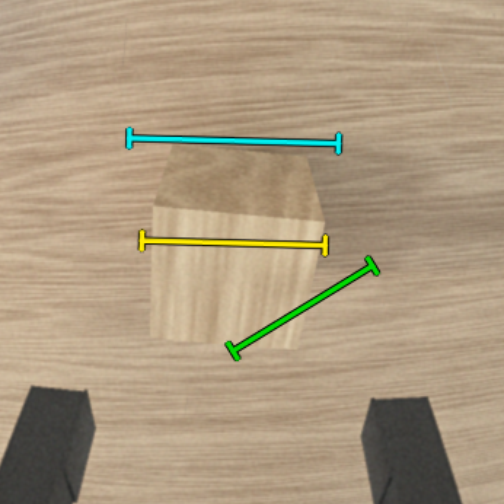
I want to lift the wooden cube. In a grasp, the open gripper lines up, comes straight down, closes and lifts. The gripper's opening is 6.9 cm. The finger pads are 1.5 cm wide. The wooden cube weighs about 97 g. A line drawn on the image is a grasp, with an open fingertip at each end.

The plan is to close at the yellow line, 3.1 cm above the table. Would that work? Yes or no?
Yes
